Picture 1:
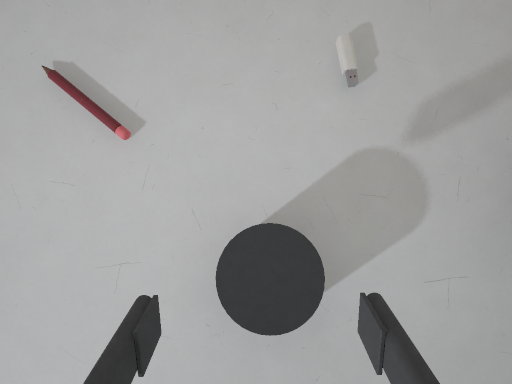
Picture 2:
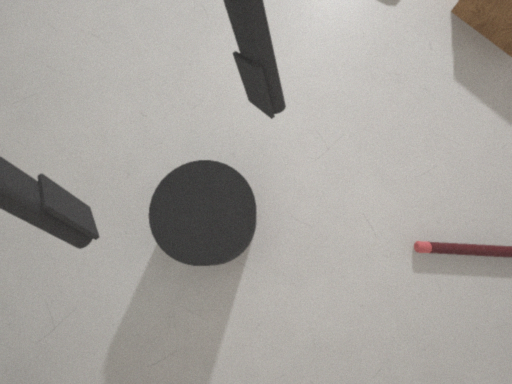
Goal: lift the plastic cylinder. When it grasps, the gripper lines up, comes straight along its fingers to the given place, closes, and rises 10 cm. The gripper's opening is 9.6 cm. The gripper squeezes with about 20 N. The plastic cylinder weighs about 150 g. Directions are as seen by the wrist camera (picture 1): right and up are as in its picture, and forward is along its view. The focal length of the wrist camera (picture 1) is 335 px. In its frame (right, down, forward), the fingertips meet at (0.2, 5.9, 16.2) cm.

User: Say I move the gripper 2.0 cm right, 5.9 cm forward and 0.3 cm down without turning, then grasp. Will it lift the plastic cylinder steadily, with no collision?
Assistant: Yes.
